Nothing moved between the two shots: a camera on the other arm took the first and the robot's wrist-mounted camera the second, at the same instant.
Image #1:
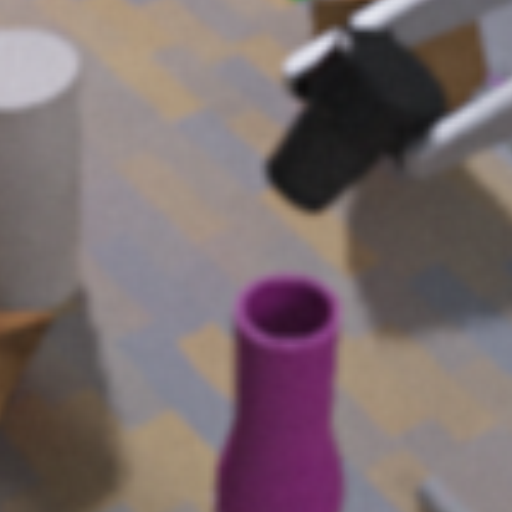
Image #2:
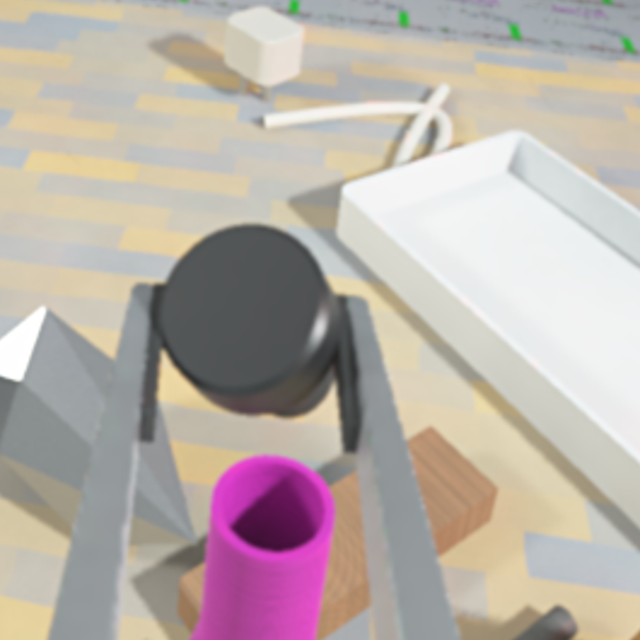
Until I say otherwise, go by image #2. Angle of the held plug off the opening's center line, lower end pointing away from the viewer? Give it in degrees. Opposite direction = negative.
31
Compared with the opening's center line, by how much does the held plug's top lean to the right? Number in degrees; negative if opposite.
-15
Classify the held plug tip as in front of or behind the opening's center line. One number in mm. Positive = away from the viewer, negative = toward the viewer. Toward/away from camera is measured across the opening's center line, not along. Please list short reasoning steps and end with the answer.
Image #2: lower end at [290, 371], opening at [273, 505]
Image #1: lower end at [295, 186], opening at [287, 308]
Let g be the gap along the axis, d the offset away from image #2's camera, and s the offset to the right in image #2
s ≈ 0.0 mm
In image #2 it looks 19.4 mm out along the axis: 0.63 g + 0.77 d = 19.4
In image #1 it looks 22.5 mm out along the axis: 0.72 g - 0.42 d + 0.55 s = 22.5
Solving: g = 31.1 mm, d = -0.3 mm
Final answer: -0.3
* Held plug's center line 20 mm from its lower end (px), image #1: [360, 110]
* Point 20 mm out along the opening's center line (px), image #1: [291, 232]
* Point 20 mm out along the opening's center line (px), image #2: [283, 420]
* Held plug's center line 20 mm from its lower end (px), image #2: [259, 330]
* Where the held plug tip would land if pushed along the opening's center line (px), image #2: [272, 507]
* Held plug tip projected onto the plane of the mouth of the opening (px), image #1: [289, 308]
